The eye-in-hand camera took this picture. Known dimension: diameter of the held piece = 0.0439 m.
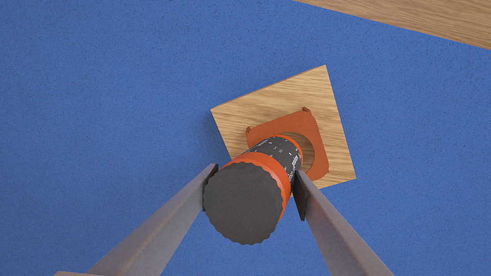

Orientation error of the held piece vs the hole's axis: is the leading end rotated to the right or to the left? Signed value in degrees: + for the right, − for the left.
15
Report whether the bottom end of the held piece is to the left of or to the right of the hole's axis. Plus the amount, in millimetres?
Left, 8.6 mm
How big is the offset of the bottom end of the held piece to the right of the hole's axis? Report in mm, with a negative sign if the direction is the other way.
-8.6
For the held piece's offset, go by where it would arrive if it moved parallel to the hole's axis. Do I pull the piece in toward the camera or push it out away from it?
Push it out away from the camera, 8.9 mm.
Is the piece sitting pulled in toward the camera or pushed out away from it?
Pulled in toward the camera, 8.9 mm.
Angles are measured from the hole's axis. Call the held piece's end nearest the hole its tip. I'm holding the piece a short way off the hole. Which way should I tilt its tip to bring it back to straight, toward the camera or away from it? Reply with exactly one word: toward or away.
toward
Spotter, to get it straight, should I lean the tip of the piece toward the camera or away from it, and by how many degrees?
Toward the camera, 10°
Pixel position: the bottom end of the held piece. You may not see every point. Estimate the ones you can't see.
(279, 156)
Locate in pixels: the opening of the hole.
(288, 156)
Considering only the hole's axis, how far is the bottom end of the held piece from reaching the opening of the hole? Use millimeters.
Can't tell exactly at this size: about 3 to 25 mm. A closer look would settle it.
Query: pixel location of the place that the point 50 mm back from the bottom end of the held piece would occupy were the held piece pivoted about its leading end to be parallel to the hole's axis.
(285, 181)
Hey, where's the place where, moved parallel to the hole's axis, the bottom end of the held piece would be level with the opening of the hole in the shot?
(278, 150)
